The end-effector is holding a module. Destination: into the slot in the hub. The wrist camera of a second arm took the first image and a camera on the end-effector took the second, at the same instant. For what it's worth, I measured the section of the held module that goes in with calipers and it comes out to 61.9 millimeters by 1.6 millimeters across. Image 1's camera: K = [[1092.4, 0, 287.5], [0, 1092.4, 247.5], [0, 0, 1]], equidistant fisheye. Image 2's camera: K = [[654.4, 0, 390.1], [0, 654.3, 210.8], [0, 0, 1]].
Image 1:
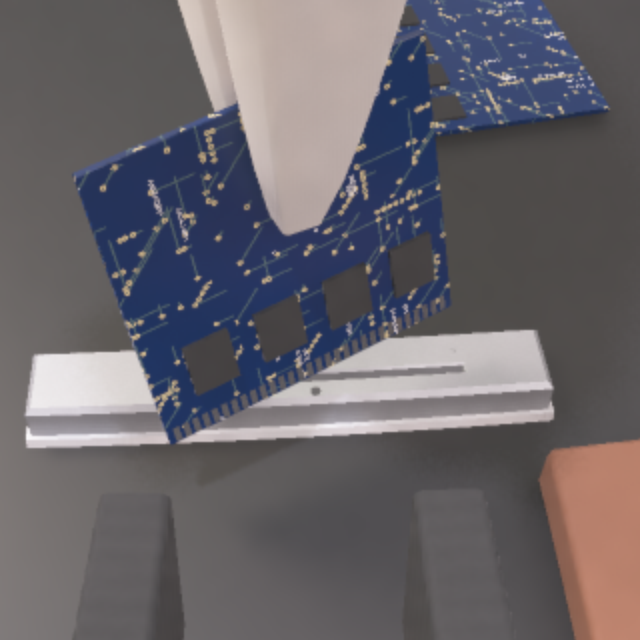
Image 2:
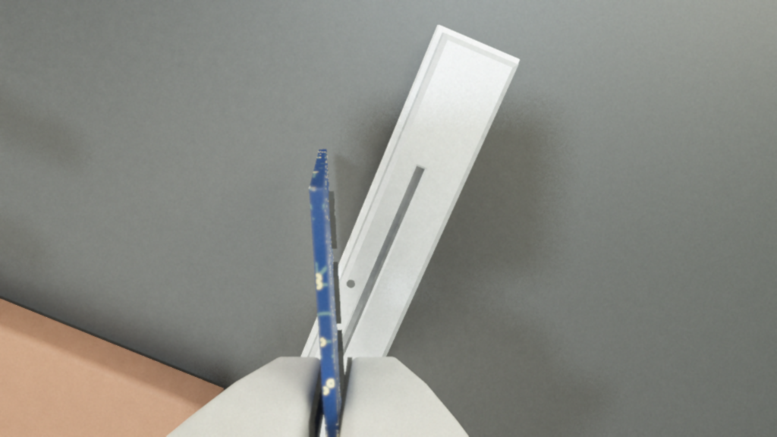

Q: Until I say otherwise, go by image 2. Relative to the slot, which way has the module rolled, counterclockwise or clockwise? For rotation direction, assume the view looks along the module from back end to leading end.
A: Counterclockwise
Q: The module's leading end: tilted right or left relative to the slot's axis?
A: Left
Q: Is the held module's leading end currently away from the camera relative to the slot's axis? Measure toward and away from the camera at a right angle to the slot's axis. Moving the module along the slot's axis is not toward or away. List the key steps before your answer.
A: Image 2: leading end at [331, 293], slot at [368, 290]
Image 1: leading end at [314, 372], slot at [314, 375]
Let g be the gap along the axis, d the offset away from image 2's camera, and s the offset to the right in image 2
s ≈ -7.9 mm
In image 2 it looks 1.5 mm out along the axis: 0.39 g + 0.92 d + 0.06 s = 1.5
In image 1 it looks 0.8 mm out along the axis: 0.66 g + 0.22 d + 0.72 s = 0.8
Solving: g = 10.6 mm, d = -2.4 mm
So: No
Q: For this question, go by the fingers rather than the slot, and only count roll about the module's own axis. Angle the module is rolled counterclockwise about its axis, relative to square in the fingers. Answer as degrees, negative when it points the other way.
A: 3
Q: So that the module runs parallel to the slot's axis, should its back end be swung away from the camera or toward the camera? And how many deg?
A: 8° away
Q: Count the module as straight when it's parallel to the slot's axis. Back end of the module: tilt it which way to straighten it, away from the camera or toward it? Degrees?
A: Away from the camera, 8°
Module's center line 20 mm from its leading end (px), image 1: [298, 296]
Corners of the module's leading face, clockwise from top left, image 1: [173, 437], [442, 304], [446, 308], [176, 443]
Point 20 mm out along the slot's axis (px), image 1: [314, 306]
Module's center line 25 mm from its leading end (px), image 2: [331, 334]
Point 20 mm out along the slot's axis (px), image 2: [364, 329]
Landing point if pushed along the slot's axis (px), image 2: [335, 275]
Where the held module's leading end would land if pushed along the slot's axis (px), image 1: [314, 406]
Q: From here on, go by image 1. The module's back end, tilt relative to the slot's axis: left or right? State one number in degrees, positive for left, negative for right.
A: 8
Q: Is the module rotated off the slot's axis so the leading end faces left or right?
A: Right
